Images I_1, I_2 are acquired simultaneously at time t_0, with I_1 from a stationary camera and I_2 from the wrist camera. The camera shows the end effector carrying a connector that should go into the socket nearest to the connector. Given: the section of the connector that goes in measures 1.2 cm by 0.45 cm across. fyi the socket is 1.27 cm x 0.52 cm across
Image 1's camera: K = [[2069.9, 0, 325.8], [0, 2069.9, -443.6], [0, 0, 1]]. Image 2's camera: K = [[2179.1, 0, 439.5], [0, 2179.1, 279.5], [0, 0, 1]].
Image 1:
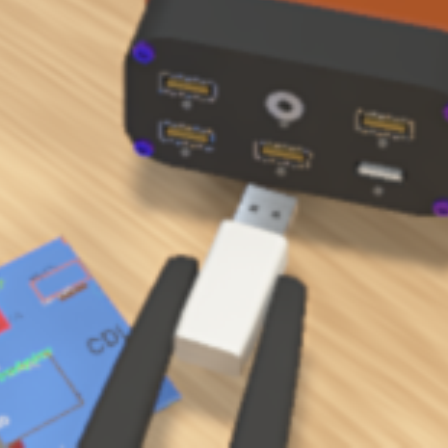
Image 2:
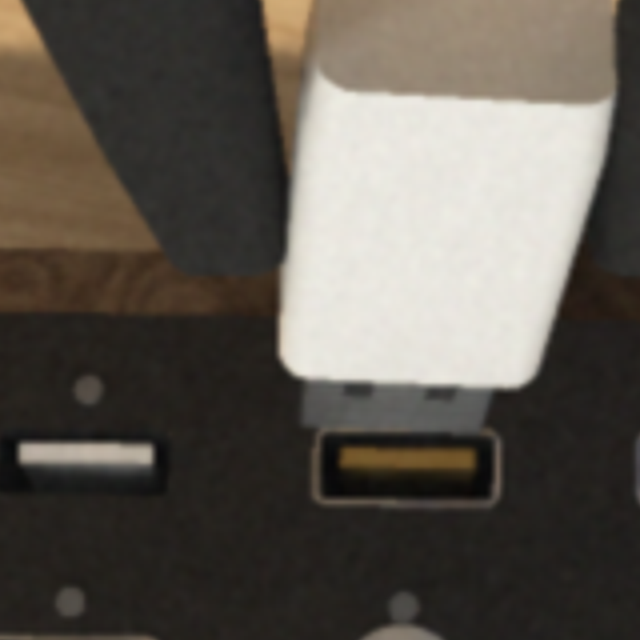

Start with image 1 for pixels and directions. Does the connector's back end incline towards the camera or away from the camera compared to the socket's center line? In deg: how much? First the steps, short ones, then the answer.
If it were straight, the connector would be seen about 49° from end-on
It's seen about 58° from end-on
Its back end leans 58 - 49 = 9° away from the camera, so its leading end points towards the camera
=> away, 9°

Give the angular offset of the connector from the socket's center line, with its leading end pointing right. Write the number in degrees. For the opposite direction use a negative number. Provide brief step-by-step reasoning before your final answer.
Leading end at (273, 197)
30 mm back along its center line: (227, 308)
If it were straight, that would be at (241, 301)
The difference has a component of 11.9 px left
At about 4.6 px/mm, that's 11.9 / 4.6 = 2.6 mm
Its back end leans asin(2.6 / 30) = 5° that way, so its leading end points right
=> +5
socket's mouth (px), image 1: (282, 154)
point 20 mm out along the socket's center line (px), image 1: (262, 220)
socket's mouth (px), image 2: (406, 466)
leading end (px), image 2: (391, 401)
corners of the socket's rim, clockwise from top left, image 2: (319, 430), (495, 433), (494, 502), (317, 499)
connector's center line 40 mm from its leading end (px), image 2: (462, 45)
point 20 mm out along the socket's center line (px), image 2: (402, 366)
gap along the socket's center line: 12.6 mm
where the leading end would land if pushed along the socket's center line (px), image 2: (394, 461)
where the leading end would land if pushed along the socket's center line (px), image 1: (285, 156)
